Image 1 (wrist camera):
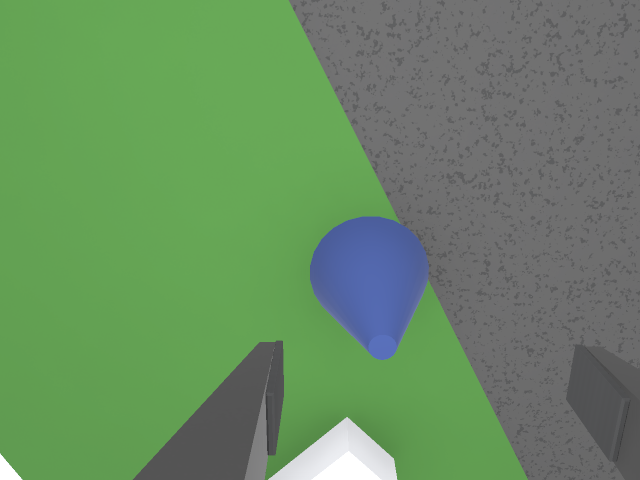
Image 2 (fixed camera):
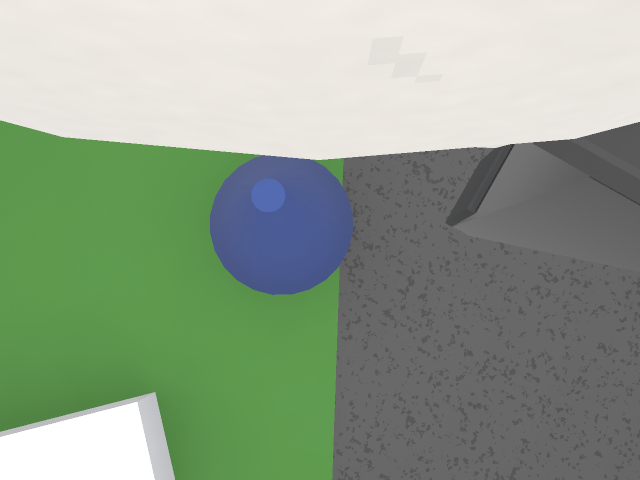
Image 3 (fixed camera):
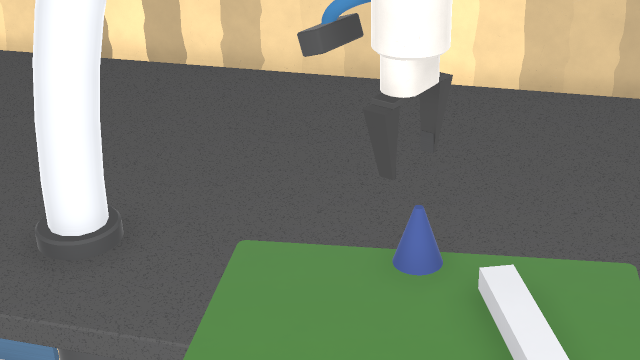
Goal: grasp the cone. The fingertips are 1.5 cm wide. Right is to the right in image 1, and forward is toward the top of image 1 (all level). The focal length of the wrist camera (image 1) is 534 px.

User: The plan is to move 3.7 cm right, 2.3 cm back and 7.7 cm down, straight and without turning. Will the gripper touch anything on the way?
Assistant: Yes.

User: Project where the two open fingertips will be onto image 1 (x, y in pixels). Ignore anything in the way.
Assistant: (397, 312) and (573, 314)

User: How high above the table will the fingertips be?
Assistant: 2.5 cm
